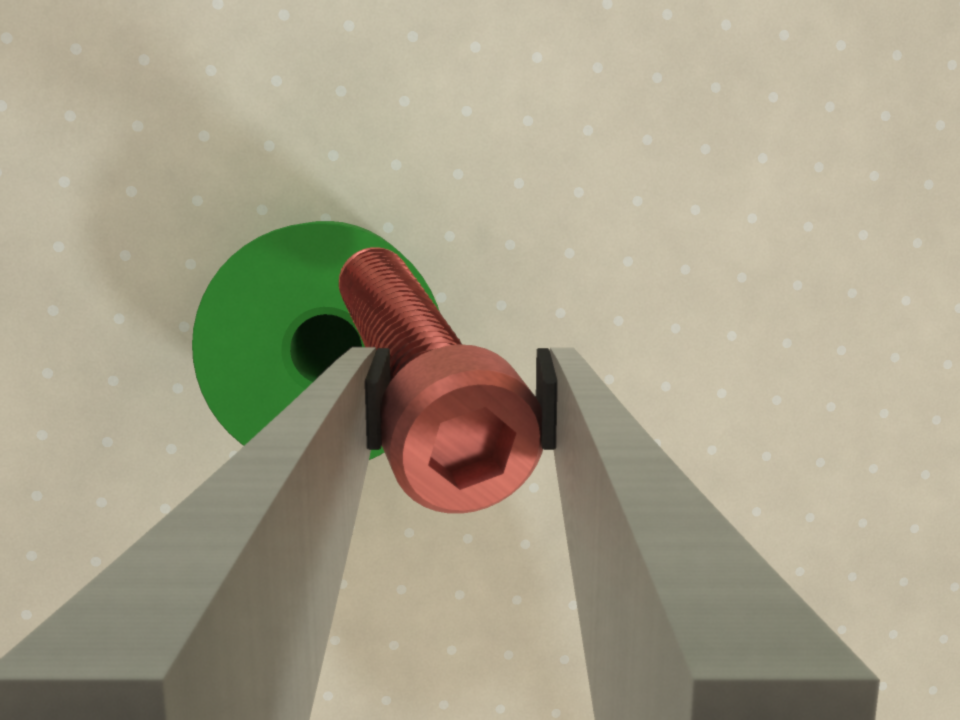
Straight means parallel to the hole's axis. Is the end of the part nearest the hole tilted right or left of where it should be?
left
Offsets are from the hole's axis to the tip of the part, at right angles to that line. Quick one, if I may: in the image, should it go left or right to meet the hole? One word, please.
left
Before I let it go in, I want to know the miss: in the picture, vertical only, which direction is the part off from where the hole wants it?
Up
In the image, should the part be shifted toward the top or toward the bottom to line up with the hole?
Toward the bottom
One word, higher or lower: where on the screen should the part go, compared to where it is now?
lower
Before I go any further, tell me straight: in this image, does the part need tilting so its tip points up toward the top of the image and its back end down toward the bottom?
No
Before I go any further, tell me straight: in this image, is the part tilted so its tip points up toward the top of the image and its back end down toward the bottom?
Yes
